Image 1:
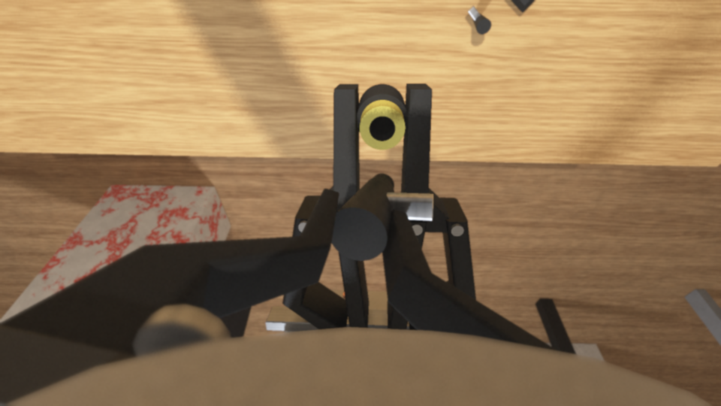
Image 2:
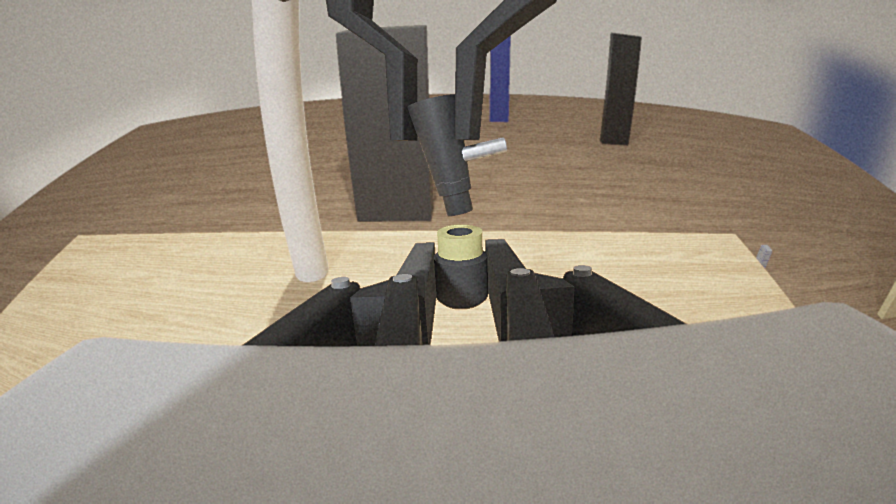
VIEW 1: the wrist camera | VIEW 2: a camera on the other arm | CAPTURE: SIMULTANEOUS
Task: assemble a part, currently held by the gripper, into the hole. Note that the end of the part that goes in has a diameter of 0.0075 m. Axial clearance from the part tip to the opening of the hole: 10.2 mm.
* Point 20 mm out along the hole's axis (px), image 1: (383, 155)
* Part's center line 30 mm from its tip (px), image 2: (433, 106)
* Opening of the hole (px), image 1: (382, 128)
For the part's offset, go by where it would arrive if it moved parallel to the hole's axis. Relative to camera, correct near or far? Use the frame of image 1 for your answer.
Near
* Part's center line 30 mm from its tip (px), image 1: (358, 231)
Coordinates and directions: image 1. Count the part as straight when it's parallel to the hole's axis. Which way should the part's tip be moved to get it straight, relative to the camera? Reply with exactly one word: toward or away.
toward
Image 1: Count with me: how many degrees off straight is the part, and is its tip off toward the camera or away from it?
8 degrees, away from the camera.
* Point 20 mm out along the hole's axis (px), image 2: (457, 169)
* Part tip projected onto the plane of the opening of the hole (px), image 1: (382, 169)
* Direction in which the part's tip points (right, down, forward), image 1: [0.25, -0.42, 0.88]
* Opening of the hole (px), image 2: (459, 231)
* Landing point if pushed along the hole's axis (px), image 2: (461, 247)
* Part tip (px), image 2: (460, 212)
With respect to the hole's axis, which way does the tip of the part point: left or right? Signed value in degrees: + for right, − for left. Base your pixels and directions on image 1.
11
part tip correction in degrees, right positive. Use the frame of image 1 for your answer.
-11
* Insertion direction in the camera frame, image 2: [0.04, 0.93, 0.35]
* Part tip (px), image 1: (382, 184)
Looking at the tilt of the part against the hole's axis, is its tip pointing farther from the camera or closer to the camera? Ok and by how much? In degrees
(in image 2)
Closer, 7 degrees
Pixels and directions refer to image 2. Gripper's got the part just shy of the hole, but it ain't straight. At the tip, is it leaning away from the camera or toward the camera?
Toward
